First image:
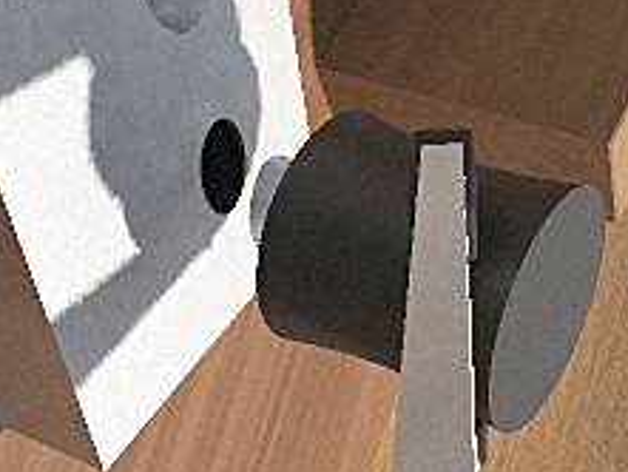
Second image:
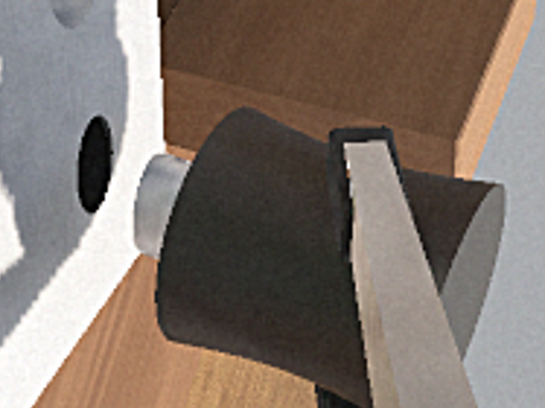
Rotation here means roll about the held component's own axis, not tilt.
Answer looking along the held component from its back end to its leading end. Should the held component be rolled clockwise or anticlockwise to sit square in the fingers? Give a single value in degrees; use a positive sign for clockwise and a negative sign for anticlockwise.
-16
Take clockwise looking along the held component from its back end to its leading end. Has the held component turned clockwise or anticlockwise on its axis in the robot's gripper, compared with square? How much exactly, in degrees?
Clockwise, 16°
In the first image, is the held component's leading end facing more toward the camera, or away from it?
Away
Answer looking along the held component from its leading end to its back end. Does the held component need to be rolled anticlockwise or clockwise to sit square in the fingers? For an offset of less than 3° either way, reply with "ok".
Clockwise
